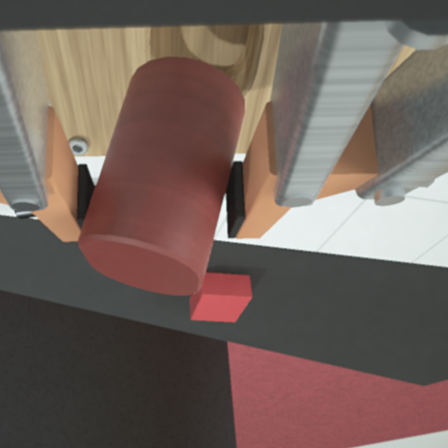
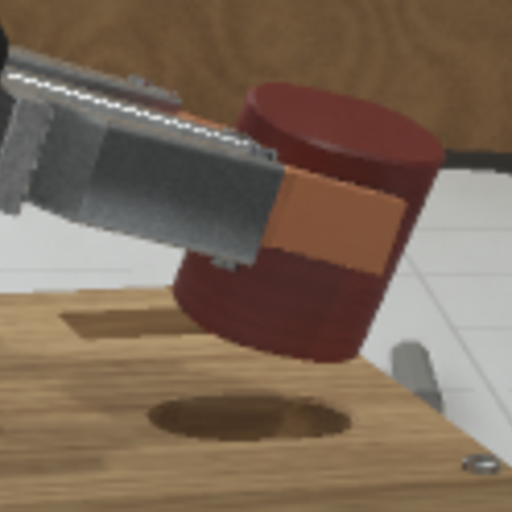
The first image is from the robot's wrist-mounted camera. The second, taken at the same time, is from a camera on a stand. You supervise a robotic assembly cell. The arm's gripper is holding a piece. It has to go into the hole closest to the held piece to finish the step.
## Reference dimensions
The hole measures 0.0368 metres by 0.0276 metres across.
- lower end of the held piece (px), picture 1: [187, 110]
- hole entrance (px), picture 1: [202, 57]
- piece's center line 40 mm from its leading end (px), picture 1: [142, 265]
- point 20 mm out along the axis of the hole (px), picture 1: [207, 110]
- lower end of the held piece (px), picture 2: [264, 321]
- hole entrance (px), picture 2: [252, 416]
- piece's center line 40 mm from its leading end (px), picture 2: [344, 127]
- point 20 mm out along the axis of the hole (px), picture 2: [254, 312]
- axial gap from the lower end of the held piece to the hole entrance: 19.5 mm
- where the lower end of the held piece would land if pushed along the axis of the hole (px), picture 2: [263, 423]
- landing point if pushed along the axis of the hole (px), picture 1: [184, 60]
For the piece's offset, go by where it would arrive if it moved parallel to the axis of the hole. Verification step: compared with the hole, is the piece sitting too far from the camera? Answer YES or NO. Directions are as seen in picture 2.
NO
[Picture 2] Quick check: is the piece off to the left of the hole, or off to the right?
It's off to the right.
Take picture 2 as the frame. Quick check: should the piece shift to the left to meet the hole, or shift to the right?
It should shift to the left.
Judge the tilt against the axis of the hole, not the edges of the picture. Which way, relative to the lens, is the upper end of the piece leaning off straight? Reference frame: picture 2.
Toward the lens
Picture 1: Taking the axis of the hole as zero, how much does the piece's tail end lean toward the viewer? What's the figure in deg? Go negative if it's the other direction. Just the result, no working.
-13
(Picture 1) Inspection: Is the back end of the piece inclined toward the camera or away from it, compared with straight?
The back end is inclined 13° away from the camera.
